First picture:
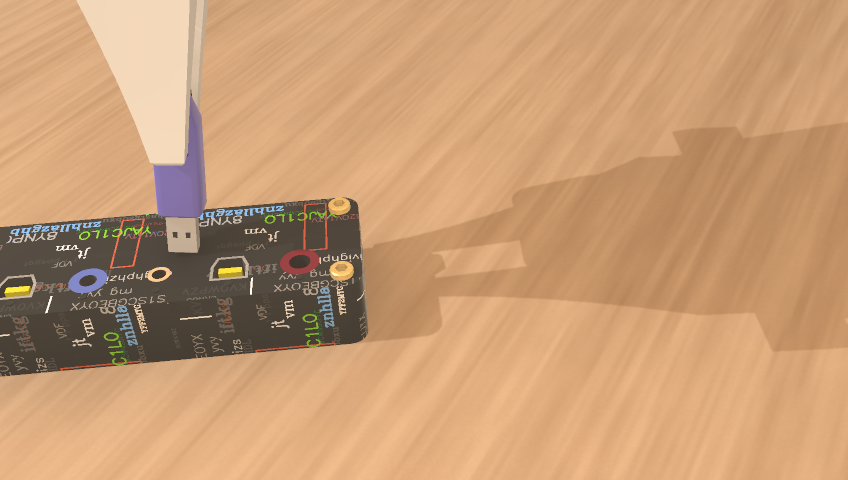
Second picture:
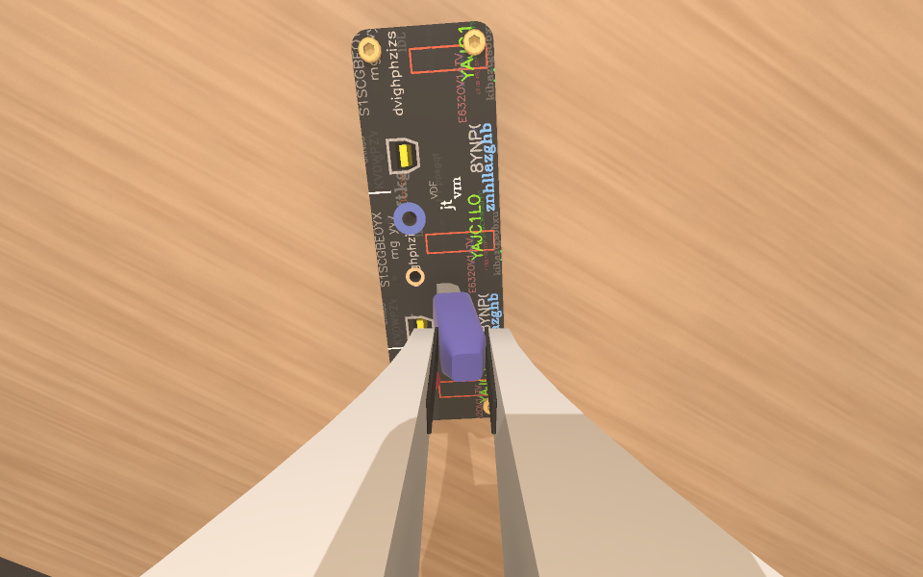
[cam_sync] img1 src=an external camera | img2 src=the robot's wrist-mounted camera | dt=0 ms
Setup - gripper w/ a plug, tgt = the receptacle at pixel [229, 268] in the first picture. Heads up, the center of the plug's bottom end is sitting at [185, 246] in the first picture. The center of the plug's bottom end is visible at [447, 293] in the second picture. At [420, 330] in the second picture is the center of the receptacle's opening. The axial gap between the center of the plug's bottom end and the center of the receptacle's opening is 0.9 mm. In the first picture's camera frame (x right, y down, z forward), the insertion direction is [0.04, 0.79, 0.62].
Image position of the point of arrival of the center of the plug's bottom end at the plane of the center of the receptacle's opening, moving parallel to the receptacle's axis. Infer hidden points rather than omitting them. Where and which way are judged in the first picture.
[186, 249]
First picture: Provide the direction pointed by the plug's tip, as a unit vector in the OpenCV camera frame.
[-0.05, 0.87, 0.49]
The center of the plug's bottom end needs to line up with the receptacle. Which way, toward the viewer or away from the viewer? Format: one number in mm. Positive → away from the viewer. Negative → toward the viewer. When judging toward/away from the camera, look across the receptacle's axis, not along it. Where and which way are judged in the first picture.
-12.8
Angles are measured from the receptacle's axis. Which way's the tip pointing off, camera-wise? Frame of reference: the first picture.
Toward the camera.
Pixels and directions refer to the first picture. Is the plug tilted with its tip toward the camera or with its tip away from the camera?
It's tilted 6.8° with its tip toward the camera.
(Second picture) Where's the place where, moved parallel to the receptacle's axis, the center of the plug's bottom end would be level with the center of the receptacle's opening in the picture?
[447, 293]
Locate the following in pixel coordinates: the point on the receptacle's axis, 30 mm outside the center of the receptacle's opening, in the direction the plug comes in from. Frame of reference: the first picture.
[210, 177]
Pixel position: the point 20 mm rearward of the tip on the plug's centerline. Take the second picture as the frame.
[454, 321]
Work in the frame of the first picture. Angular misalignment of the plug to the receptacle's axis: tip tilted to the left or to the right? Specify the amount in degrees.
7.9° left
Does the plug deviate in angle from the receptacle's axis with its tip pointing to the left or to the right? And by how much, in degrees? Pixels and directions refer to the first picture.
7.9° left
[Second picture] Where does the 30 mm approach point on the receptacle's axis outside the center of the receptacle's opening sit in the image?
[409, 372]
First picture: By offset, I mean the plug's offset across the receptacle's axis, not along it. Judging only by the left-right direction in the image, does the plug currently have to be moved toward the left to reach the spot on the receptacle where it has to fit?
No
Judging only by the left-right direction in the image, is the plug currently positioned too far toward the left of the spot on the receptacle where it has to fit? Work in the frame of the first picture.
Yes
